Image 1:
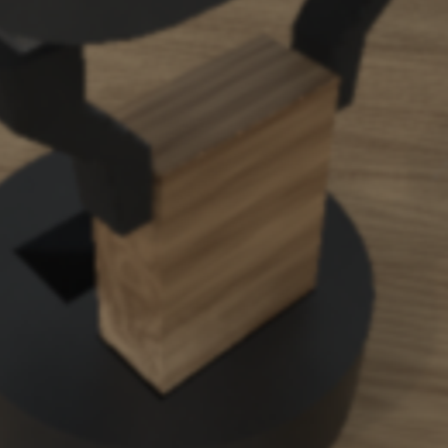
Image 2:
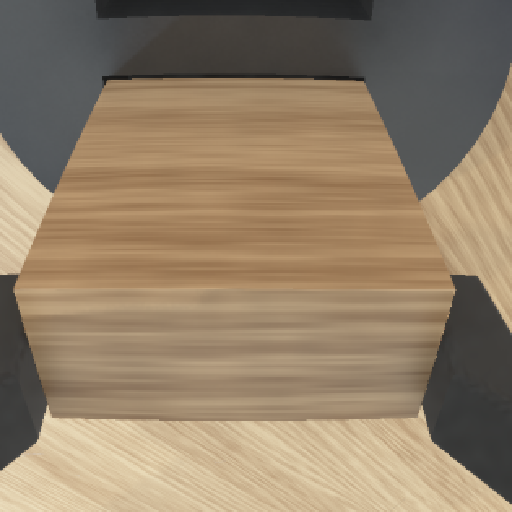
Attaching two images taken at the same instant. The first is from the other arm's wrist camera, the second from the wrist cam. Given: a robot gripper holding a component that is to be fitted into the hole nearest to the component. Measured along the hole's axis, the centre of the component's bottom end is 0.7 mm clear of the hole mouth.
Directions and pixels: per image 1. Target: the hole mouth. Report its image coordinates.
(209, 312)
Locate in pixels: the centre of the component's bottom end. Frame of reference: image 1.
(210, 309)
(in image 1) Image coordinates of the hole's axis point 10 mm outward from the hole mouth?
(210, 285)
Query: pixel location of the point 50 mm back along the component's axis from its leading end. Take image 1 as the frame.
(215, 155)
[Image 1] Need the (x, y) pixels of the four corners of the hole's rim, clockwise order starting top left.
(96, 335), (249, 237), (316, 290), (161, 400)
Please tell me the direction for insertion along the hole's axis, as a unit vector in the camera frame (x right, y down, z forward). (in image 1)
[-0.03, 0.78, 0.62]
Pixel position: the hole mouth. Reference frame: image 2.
(233, 128)
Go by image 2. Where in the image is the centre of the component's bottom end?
(235, 130)
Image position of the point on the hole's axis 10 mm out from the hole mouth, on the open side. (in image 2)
(232, 151)
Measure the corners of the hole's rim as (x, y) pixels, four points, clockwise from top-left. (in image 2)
(102, 76), (365, 77), (352, 179), (113, 178)
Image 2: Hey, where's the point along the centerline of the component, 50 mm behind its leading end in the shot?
(234, 281)
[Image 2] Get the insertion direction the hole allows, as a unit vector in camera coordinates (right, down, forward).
[-0.02, -0.68, 0.73]
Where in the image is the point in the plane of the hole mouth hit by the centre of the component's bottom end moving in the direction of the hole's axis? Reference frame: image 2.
(235, 128)
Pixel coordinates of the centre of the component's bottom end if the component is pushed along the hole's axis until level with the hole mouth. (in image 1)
(210, 311)
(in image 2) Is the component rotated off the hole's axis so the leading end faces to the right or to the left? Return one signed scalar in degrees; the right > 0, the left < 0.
0
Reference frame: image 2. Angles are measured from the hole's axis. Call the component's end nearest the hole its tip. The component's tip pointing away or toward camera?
away
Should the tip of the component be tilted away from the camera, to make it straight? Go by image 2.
No
